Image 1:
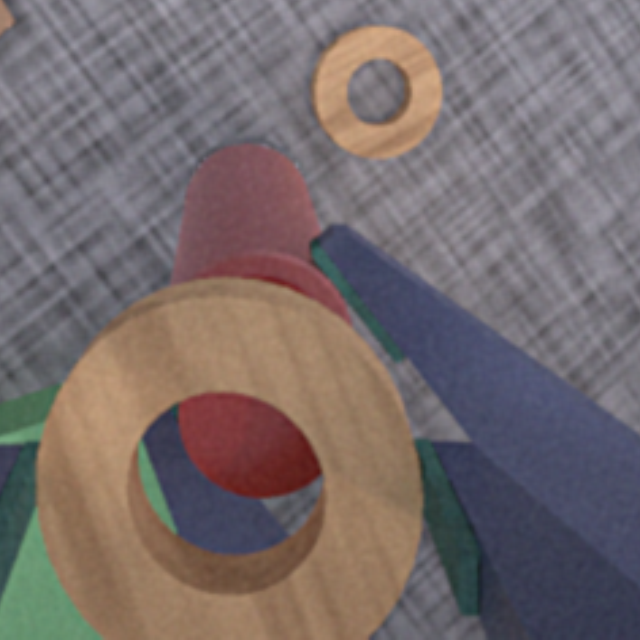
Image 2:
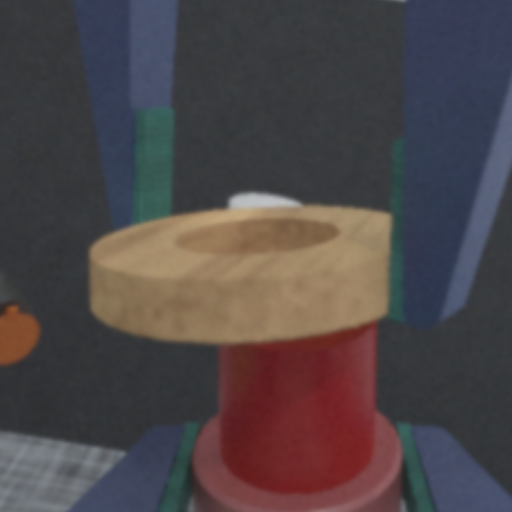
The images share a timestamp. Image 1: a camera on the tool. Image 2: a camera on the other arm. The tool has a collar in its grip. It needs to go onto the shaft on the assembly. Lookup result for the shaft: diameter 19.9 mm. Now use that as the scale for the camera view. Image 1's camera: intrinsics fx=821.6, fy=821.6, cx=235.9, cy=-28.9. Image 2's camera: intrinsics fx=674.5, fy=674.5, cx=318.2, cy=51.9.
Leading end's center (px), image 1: [230, 459]
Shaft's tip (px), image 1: [263, 415]
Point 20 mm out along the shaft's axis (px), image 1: [273, 537]
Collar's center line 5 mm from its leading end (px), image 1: [226, 486]
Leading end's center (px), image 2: [259, 283]
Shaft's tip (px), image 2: [297, 313]
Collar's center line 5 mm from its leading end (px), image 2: [258, 244]
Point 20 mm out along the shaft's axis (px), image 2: [297, 157]
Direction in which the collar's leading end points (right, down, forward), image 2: [0.04, 1.00, -0.05]
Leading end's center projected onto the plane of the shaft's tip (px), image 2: [259, 313]
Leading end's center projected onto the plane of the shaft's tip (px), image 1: [230, 439]

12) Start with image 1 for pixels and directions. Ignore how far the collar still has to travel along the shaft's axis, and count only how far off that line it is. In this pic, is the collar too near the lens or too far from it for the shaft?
Too far

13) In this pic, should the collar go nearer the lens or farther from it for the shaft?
Nearer

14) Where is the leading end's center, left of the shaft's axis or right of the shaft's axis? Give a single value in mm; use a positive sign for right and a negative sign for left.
-4.0

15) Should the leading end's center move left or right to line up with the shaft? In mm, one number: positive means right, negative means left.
4.0

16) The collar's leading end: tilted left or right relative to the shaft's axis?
Right

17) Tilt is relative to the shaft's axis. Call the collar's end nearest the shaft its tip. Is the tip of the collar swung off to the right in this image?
Yes.

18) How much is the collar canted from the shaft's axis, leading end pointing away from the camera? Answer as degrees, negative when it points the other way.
3

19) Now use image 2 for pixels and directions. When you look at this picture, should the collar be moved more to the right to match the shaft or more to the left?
right

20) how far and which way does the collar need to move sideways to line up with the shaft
4.8 mm right
